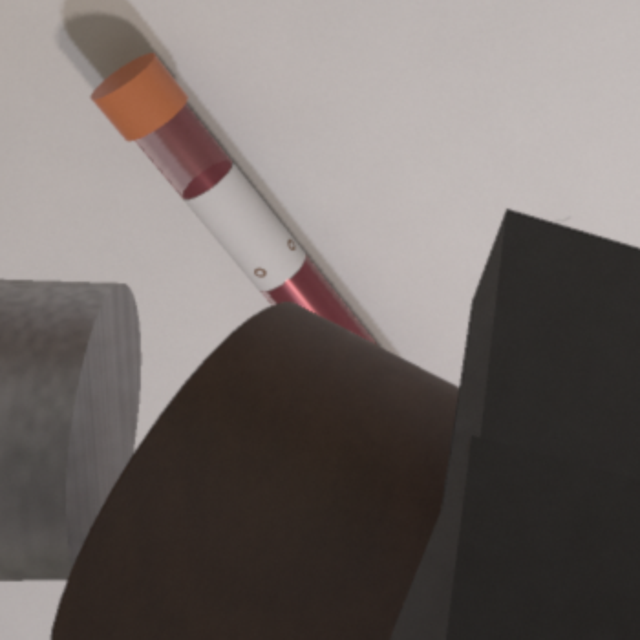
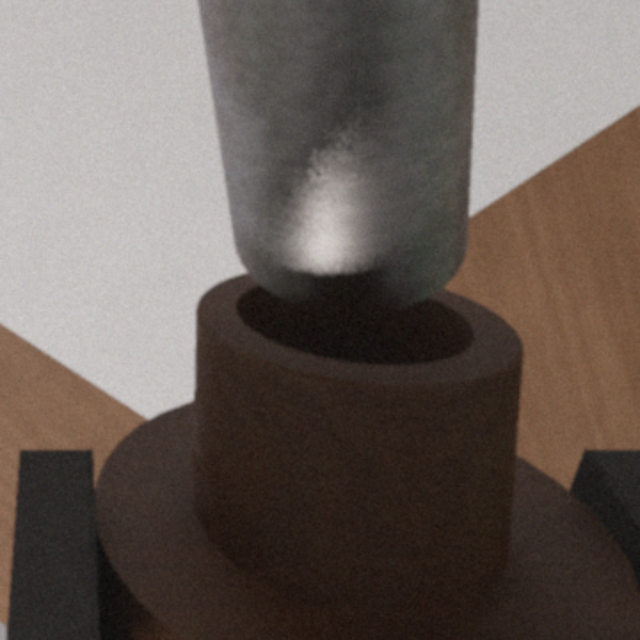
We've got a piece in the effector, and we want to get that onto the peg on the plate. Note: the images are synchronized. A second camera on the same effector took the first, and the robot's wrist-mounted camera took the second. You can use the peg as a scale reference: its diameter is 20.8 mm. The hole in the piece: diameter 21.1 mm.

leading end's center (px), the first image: [189, 483]
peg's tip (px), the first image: [107, 426]
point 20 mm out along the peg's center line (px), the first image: [384, 430]
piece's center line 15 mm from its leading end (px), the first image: [373, 583]
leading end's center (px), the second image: [350, 315]
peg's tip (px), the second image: [345, 230]
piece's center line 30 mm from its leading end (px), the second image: [336, 606]
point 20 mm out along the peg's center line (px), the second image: [353, 371]
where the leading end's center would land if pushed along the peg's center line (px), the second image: [347, 264]
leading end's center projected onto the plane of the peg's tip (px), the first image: [93, 482]
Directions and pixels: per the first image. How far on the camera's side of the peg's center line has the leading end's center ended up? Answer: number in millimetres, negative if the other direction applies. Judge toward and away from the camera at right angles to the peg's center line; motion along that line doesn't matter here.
2.3
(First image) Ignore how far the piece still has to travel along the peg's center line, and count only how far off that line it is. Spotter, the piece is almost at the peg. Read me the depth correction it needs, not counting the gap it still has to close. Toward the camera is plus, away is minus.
-2.3 mm
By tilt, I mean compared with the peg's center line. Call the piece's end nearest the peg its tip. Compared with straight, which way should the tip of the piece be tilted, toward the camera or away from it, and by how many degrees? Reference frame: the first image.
Toward the camera, 10°
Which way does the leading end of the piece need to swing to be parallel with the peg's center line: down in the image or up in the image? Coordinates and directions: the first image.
down
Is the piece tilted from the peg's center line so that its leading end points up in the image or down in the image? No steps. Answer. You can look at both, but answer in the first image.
up
